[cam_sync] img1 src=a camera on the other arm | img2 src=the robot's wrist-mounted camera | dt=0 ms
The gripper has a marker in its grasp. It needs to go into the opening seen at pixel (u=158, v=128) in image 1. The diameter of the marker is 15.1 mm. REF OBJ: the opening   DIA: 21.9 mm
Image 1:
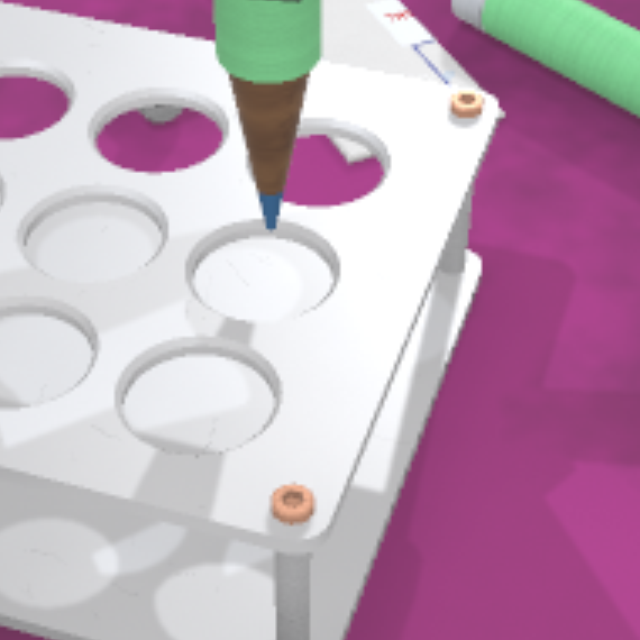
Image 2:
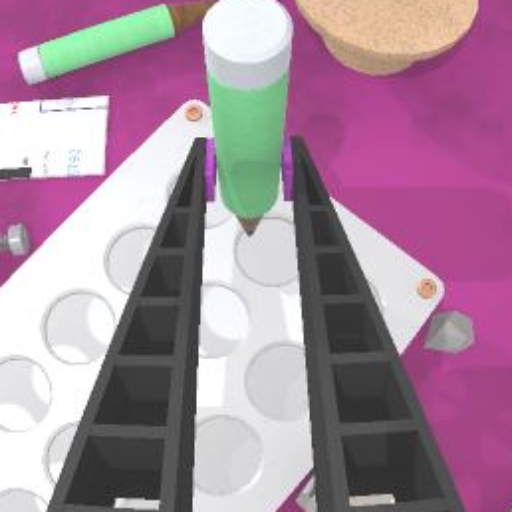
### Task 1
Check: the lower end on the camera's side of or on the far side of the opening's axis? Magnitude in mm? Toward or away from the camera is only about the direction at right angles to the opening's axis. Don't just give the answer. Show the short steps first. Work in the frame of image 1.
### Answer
Image 1: lower end at [271, 226], opening at [158, 128]
Image 2: lower end at [249, 234], opening at [141, 258]
Let g be the gap along the axis, d the offset away from image 1's camera, and s the offset to the right in image 1
s ≈ 17.6 mm
In image 1 it looks -16.2 mm out along the axis: 0.81 g + 0.59 d - 0.02 s = -16.2
In image 2 it looks 32.5 mm across the axis (right is positive): -0.67 d + 0.75 s = 32.5
Solving: g = 1.4 mm, d = -28.8 mm
Answer: camera's side, 28.8 mm
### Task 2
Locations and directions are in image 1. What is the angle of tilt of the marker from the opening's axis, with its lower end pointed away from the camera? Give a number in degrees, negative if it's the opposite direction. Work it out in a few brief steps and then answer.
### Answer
If it were straight, the marker would be seen about 50° from end-on
It's seen about 50° from end-on
Its back end leans 50 - 50 = 0°
Answer: 0
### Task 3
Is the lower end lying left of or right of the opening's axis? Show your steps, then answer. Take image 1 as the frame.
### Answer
Lower end at [271, 226], opening at [158, 128]
Gap along the axis ≈ 1.8 mm
Pushed straight in, it lands at [271, 235]
Its miss has a component of 107.5 px right
Scale that way ≈ 6.12 px/mm
Offset = 107.5 / 6.12 = 17.6 mm
Answer: right
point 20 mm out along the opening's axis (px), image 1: [151, 27]
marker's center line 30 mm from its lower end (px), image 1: [269, 65]
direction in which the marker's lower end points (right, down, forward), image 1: [0.01, 0.69, 0.72]
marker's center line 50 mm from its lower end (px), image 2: [248, 159]
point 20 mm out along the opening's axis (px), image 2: [129, 236]
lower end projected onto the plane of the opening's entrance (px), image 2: [249, 236]
